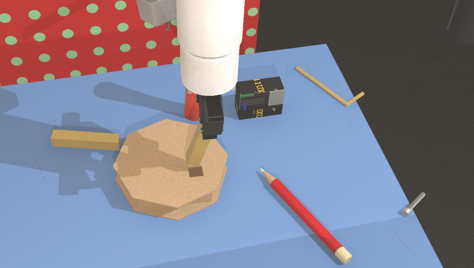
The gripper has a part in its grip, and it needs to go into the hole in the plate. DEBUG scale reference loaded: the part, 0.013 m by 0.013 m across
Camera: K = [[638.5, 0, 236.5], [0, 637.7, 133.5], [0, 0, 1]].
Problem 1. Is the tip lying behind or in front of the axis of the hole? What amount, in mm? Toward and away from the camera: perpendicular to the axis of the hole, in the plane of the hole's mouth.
behind, 4 mm
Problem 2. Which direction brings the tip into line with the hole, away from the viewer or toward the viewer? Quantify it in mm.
toward, 4 mm
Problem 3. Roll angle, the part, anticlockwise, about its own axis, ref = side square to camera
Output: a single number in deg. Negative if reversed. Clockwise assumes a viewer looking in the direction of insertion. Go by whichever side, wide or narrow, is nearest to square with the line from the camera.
23
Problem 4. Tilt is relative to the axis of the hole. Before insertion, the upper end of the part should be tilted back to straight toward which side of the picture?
Left
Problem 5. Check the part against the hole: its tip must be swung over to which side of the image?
Right
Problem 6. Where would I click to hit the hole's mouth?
[195, 171]
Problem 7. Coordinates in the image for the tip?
[192, 160]
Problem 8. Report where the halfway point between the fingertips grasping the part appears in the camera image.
[208, 126]
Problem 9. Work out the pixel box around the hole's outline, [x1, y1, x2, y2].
[187, 165, 203, 177]
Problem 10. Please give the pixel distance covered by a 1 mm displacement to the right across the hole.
1.0
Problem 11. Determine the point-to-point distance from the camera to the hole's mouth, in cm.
65.7 cm
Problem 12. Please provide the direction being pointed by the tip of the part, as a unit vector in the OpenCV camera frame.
[-0.32, 0.68, 0.65]
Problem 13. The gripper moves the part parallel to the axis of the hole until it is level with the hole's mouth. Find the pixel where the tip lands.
[192, 168]
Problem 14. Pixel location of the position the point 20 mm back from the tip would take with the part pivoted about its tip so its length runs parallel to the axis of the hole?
[192, 147]
